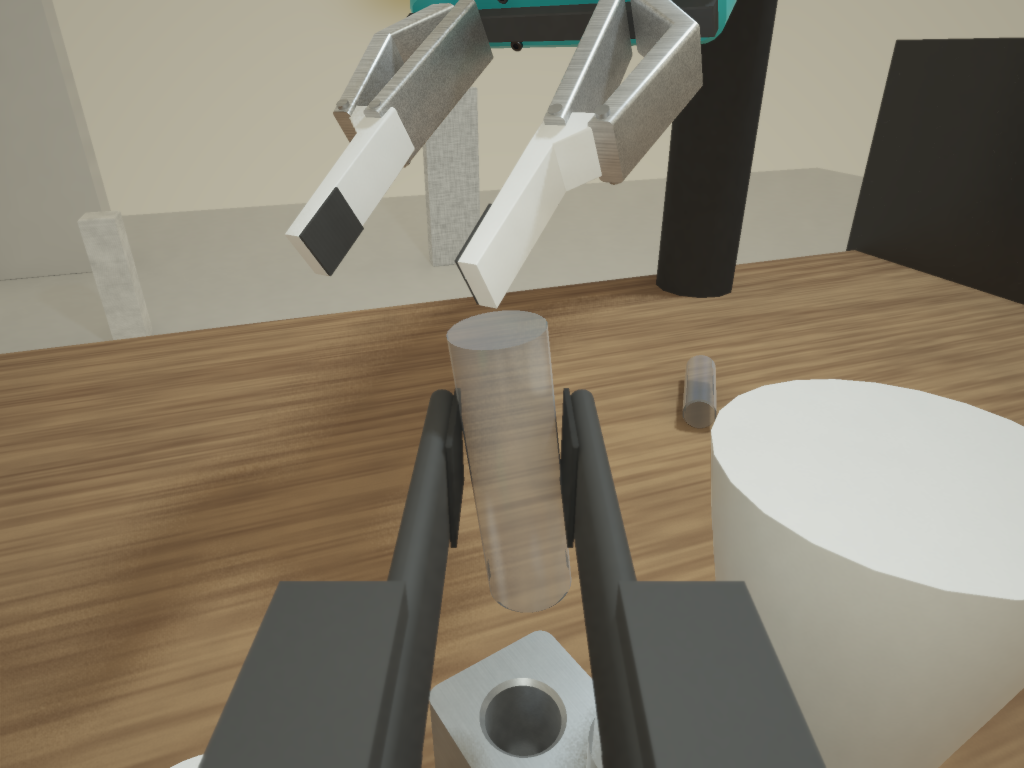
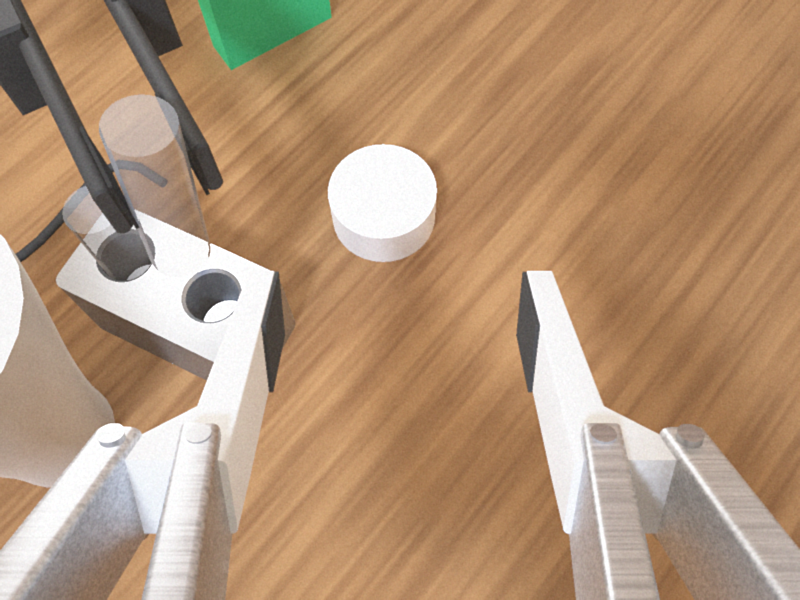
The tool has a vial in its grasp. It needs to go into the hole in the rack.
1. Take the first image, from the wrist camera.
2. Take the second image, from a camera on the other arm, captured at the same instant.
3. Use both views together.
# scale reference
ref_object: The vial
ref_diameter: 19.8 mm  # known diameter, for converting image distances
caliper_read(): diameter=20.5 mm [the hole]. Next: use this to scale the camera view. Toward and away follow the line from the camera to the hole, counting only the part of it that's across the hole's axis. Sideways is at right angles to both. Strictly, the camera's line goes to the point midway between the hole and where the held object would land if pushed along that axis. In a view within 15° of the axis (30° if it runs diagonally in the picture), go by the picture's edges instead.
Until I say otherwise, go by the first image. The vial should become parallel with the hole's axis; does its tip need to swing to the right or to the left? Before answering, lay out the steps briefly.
Tip at [530, 583]
50 mm back along its center line: [506, 401]
If it were straight, that would be at [533, 400]
The difference has a component of 27.2 px to the left
At about 4.88 px/mm, that's 27.2 / 4.88 = 5.6 mm
Its top leans asin(5.6 / 50) = 6° that way, so its tip points to the right
Final answer: left
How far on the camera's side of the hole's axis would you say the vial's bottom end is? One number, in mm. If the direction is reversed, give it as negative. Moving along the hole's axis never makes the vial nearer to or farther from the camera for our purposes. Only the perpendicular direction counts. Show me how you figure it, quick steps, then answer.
The first image: tip at [530, 583], hole at [523, 715]
The second image: tip at [180, 252], hole at [211, 295]
Let g be the gap along the axis, d the offset away from the first image's camera, and s the offset to the right in the first image
s ≈ 1.4 mm
In the first image it looks 28.1 mm out along the axis: 0.59 g + 0.81 d = 28.1
In the second image it looks 17.1 mm out along the axis: 0.46 g - 0.89 d + 0.06 s = 17.1
Solving: g = 43.2 mm, d = 3.2 mm
Final answer: -3.2
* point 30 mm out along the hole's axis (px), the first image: [524, 634]
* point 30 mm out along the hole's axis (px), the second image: [191, 260]
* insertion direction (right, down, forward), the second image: [0.01, 0.40, 0.92]
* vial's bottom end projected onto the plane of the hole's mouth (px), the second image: [211, 303]
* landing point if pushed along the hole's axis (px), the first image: [528, 704]
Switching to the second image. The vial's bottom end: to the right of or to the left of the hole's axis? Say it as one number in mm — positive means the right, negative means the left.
-1.6
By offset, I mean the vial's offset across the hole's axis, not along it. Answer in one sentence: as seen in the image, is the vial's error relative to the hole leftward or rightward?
Its error is leftward.
